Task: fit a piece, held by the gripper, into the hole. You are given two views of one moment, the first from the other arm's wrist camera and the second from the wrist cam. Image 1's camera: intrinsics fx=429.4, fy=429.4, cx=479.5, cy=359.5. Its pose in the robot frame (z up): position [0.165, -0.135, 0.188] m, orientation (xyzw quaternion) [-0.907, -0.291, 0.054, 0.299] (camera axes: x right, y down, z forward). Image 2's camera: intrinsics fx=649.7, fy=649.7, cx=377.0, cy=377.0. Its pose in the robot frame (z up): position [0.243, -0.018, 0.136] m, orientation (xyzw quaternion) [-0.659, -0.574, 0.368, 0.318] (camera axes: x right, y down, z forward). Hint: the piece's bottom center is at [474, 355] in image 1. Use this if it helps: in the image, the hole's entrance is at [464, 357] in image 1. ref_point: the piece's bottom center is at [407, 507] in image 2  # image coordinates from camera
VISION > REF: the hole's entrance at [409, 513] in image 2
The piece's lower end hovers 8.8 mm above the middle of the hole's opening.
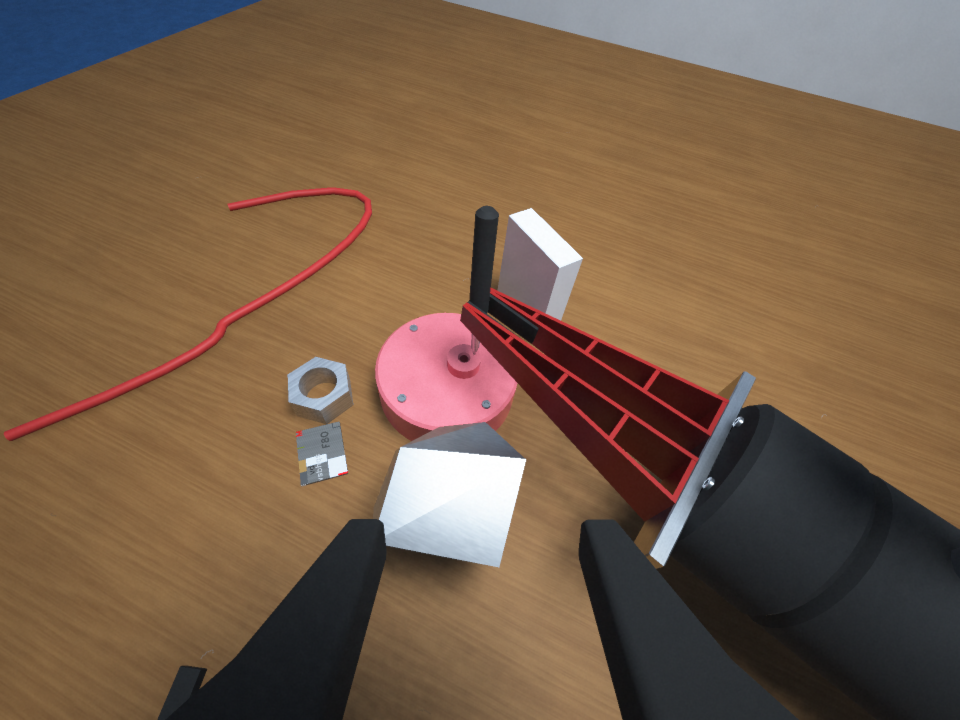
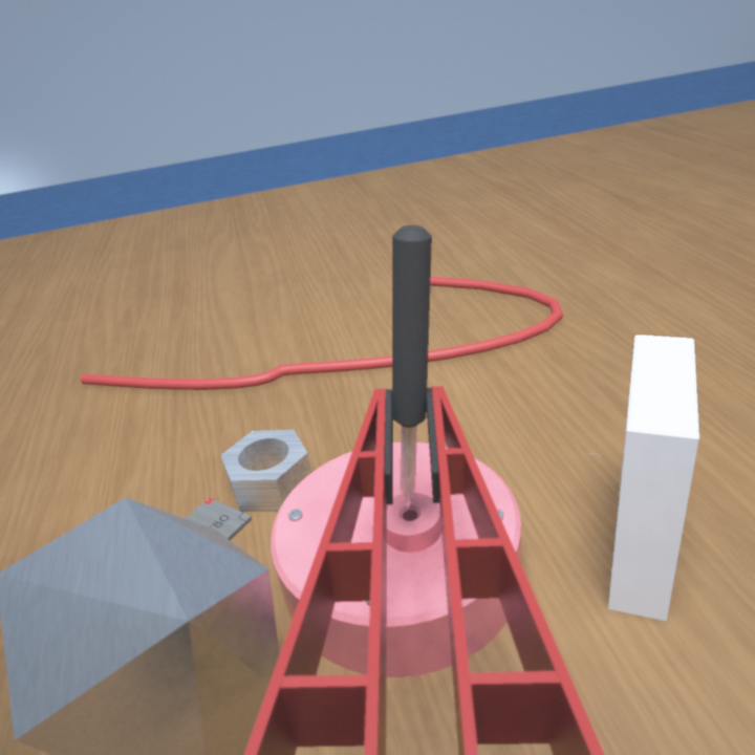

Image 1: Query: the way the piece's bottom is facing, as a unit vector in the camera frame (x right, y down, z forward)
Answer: [-0.07, 0.69, 0.72]
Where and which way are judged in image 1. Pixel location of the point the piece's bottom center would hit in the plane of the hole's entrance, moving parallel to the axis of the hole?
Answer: [473, 364]
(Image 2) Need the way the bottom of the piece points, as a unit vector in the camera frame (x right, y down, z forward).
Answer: [0.01, 0.89, 0.45]
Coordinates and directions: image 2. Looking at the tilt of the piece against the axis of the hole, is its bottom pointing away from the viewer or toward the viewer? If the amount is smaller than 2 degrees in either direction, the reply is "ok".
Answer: Toward
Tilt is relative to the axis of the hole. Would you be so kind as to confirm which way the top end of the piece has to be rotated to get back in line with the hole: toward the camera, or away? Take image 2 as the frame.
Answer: Toward
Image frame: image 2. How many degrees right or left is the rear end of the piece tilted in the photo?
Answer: 6.7° right.
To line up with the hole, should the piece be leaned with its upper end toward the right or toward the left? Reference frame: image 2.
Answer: Its upper end should be leaned toward the left.
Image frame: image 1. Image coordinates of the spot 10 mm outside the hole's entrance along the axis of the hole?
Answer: [464, 346]
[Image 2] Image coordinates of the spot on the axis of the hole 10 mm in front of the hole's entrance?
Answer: [406, 489]
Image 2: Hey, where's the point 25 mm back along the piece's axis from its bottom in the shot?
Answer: [408, 436]
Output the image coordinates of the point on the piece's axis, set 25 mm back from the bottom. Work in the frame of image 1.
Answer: [477, 320]
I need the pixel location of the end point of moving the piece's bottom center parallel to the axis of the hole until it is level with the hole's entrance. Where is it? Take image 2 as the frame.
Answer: [410, 528]
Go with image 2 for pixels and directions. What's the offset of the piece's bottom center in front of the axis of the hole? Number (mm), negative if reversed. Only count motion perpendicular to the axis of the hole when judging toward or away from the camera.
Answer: 7
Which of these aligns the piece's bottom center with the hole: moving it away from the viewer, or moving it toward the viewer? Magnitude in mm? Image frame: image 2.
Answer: Away, 7 mm
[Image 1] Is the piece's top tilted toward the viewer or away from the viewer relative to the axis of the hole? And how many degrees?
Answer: Away, 8.2 degrees
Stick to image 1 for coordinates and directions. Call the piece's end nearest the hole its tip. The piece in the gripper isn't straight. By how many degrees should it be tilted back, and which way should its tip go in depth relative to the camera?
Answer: 8.2°, tip away from the camera
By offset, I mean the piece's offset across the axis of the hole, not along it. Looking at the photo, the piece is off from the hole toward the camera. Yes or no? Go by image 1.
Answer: Yes
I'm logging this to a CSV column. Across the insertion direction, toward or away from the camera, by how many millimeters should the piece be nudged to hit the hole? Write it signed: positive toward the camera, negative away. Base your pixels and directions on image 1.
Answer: -4
